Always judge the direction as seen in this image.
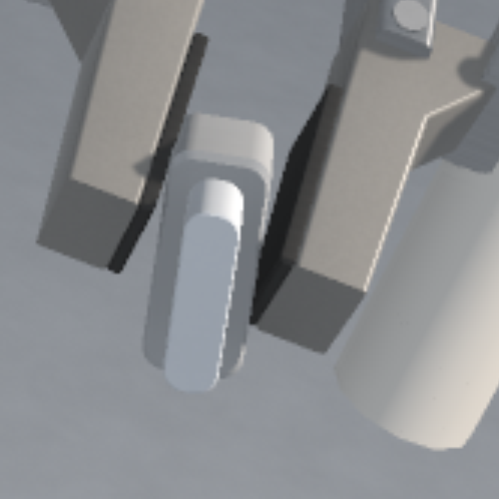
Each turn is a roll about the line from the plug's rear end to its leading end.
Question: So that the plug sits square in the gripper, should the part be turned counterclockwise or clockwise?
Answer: Clockwise
